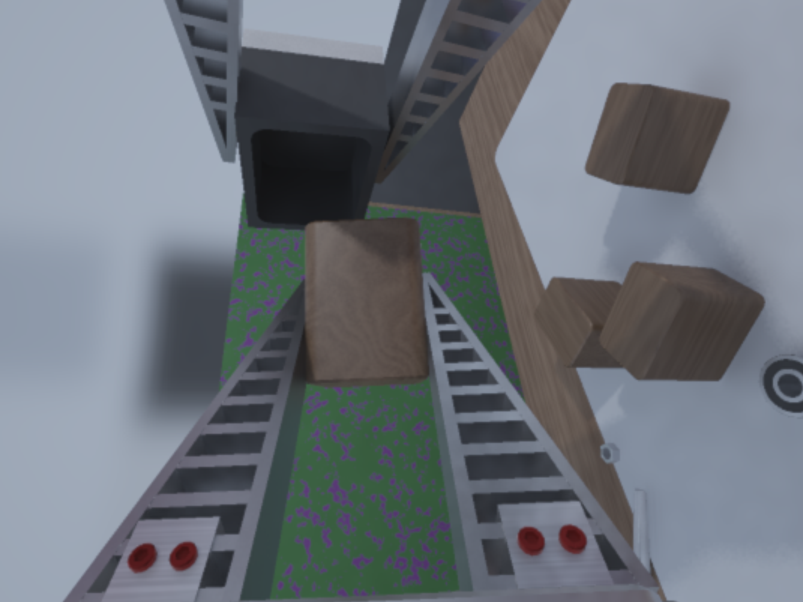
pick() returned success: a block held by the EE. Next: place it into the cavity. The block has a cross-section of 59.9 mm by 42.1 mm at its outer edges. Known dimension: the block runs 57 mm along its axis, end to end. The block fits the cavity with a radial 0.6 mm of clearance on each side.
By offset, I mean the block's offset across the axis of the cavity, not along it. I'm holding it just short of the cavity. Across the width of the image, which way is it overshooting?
To the right.
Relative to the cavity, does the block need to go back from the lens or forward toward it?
Forward toward the lens, 13.5 mm.
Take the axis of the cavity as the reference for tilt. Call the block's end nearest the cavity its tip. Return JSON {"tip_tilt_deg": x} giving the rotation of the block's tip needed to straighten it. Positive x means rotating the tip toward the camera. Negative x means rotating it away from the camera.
{"tip_tilt_deg": -11}
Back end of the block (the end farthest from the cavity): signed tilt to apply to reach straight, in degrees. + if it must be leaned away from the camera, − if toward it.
-11°
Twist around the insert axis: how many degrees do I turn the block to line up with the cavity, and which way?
13°, clockwise
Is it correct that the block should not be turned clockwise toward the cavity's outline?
No
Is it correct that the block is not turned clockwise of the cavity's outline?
Yes
